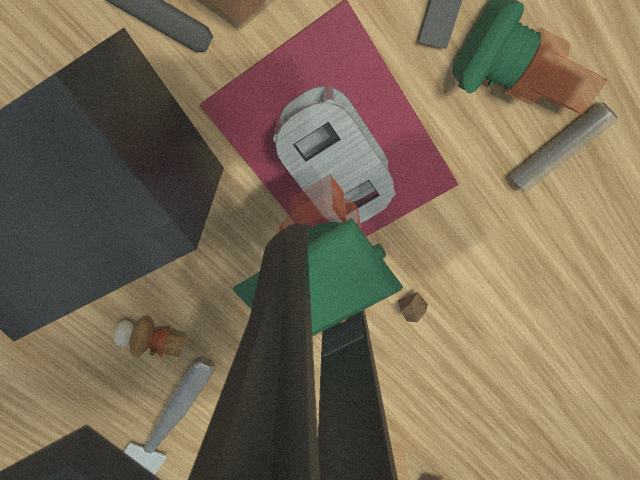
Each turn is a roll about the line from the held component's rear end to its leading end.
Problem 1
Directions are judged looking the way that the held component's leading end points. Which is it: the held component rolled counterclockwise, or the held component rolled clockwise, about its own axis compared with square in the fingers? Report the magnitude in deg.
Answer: 0°
